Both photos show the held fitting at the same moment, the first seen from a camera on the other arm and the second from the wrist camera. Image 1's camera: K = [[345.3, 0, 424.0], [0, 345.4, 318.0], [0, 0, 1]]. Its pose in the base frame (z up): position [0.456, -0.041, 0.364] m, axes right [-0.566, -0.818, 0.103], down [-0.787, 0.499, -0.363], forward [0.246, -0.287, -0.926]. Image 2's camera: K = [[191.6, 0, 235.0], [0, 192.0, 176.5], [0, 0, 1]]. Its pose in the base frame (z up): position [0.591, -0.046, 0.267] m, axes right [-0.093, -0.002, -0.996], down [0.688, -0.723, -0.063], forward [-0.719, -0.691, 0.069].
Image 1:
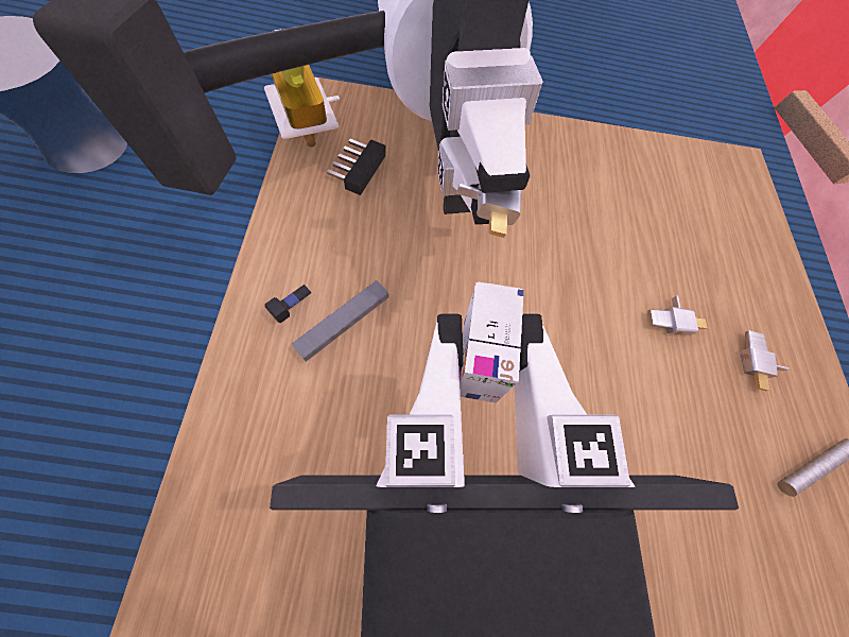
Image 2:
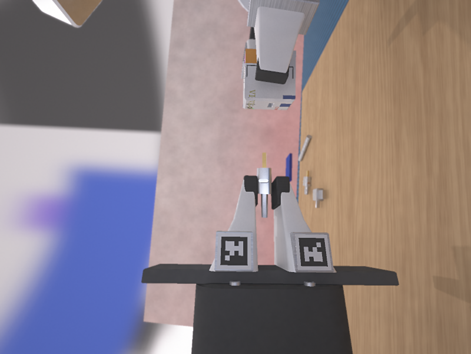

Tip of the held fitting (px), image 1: (497, 234)
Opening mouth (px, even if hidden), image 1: (489, 307)
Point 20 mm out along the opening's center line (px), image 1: (494, 259)
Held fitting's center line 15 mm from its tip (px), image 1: (499, 203)
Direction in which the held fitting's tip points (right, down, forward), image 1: [-0.13, 0.89, -0.43]
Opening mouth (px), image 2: (270, 105)
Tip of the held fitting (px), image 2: (264, 153)
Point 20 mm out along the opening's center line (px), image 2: (269, 138)
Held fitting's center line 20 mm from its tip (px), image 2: (264, 186)
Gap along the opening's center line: 29.3 mm
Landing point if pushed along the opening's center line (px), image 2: (265, 105)
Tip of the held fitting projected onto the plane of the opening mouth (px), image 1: (490, 302)
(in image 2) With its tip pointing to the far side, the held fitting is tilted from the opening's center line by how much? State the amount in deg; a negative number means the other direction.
2.2
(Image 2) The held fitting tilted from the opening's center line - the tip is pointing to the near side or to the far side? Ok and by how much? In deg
2.2 degrees to the far side
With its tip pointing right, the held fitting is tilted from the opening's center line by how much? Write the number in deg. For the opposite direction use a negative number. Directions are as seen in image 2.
-1.4
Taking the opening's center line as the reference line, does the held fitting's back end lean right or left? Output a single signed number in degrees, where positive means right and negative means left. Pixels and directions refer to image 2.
1.4
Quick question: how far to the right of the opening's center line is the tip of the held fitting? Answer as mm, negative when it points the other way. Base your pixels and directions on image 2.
-3.1
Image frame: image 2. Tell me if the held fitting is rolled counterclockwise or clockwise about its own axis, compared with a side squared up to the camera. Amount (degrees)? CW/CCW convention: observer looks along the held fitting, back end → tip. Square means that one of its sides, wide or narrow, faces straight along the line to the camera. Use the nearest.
Can't tell exactly from this view: somewhere between 33.0 degrees clockwise and 12.0 degrees counterclockwise. A closer look or another angle would help.
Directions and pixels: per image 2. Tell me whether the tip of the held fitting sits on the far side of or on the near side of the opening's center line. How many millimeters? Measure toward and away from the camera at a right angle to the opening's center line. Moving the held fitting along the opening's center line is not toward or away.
0.7 mm to the near side
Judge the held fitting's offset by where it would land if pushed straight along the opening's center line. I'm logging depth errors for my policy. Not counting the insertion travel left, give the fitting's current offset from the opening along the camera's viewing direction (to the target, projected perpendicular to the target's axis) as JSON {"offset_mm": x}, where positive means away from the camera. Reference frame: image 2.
{"offset_mm": -0.7}
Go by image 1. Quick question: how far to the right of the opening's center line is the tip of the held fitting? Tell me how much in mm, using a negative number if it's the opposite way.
0.4
